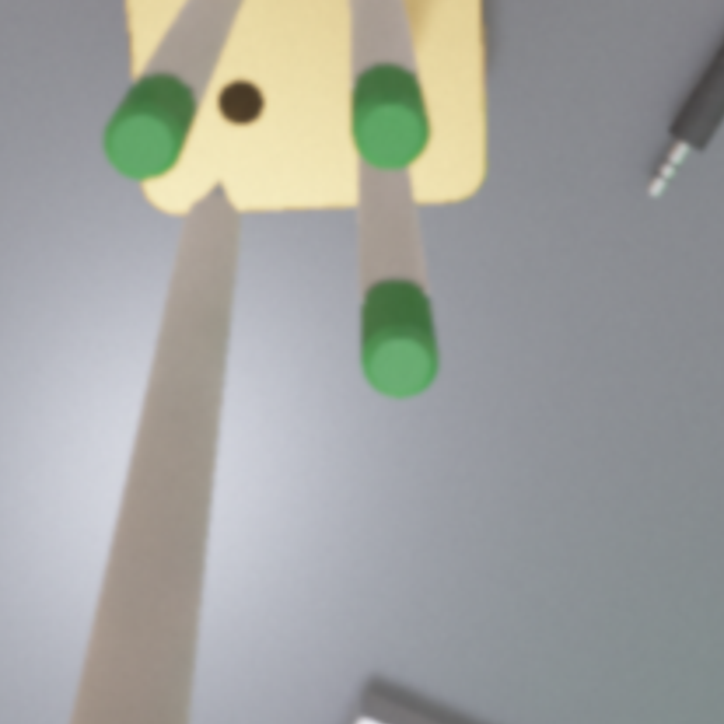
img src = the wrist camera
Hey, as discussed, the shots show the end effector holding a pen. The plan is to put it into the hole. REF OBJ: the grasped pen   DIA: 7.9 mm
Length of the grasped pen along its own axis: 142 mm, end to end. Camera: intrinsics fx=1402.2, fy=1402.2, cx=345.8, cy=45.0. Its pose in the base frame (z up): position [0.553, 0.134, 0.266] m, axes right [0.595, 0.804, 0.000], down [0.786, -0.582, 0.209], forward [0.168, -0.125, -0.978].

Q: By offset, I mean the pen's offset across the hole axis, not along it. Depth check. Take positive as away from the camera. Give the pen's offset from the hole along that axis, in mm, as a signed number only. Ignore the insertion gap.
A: +2.0
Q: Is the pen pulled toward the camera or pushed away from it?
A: pushed
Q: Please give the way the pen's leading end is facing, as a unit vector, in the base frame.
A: [-0.02, -0.03, -1.00]
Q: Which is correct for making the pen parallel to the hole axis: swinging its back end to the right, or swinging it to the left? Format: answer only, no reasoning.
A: Left
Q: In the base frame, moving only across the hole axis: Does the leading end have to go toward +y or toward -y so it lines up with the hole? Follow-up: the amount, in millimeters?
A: 1.5 mm +y
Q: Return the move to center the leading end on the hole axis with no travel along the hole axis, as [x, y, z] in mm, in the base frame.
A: [-1.4, 1.5, 0.0]
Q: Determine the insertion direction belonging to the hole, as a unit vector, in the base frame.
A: [0.00, 0.00, -1.00]
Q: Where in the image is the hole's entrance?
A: (241, 102)
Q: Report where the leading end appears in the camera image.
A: (219, 180)
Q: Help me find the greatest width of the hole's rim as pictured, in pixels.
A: 49
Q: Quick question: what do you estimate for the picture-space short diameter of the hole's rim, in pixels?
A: 47
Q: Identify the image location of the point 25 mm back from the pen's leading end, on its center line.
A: (210, 238)
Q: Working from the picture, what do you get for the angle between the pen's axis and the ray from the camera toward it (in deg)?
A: 18
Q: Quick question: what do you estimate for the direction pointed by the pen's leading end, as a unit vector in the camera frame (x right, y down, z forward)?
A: [-0.04, -0.21, 0.98]
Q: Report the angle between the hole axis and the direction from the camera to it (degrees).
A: 15
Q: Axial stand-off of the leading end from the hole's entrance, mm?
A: 38.7 mm
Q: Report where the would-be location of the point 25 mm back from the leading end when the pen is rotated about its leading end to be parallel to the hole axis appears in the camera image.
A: (202, 238)
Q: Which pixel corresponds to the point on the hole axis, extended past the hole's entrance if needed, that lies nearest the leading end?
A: (221, 167)
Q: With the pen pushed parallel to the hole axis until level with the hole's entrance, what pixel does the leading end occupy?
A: (239, 114)
